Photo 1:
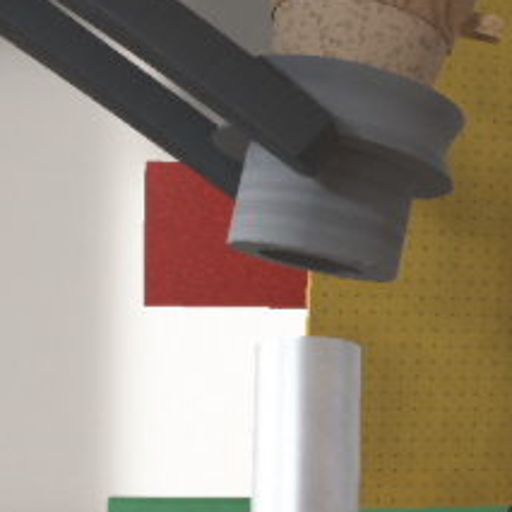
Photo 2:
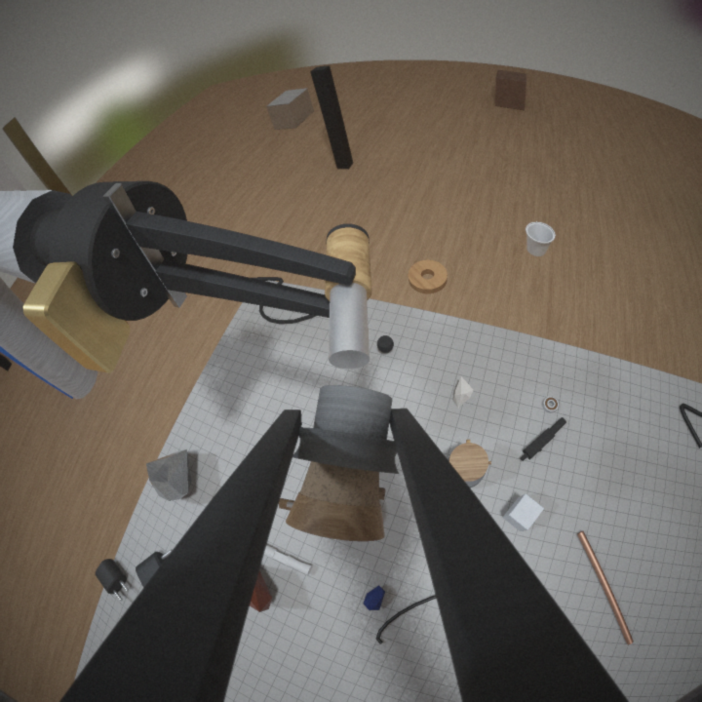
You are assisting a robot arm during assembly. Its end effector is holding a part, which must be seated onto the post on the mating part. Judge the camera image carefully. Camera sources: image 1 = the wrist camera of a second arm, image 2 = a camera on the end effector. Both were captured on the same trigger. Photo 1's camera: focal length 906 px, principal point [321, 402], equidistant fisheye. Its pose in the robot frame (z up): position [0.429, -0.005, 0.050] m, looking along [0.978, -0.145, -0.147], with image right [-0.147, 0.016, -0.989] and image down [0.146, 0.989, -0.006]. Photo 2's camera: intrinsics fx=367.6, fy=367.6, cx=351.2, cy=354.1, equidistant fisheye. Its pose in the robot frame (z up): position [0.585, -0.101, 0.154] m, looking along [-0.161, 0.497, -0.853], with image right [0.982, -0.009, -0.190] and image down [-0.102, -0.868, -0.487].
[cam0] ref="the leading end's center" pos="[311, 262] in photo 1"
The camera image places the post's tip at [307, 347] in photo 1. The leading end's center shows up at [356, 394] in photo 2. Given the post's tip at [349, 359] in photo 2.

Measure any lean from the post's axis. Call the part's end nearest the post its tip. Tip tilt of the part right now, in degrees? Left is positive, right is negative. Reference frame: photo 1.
+11°
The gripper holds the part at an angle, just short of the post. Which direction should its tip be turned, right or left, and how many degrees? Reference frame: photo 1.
Right, 11 degrees
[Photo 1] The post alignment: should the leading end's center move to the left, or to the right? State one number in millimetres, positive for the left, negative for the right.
0.3
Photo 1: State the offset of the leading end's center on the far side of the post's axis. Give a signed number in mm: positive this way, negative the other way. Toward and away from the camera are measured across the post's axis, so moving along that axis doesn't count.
2.4
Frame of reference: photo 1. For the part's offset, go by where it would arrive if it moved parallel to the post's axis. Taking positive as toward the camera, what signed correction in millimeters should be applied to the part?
+2.4 mm
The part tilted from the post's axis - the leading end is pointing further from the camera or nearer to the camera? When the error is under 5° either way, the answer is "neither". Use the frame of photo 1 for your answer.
Further
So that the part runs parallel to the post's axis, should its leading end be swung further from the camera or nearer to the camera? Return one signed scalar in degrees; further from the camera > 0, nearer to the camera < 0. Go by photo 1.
-10
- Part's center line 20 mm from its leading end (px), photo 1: [337, 141]
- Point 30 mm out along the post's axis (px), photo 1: [311, 163]
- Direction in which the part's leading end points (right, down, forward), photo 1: [-0.21, 0.98, 0.03]
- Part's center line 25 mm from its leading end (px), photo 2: [345, 461]
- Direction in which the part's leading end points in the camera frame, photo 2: [0.15, -0.95, 0.28]
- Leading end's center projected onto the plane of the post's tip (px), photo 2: [355, 360]
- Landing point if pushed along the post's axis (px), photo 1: [309, 351]
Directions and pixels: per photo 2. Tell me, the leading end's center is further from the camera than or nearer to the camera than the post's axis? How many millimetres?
0.2 mm further
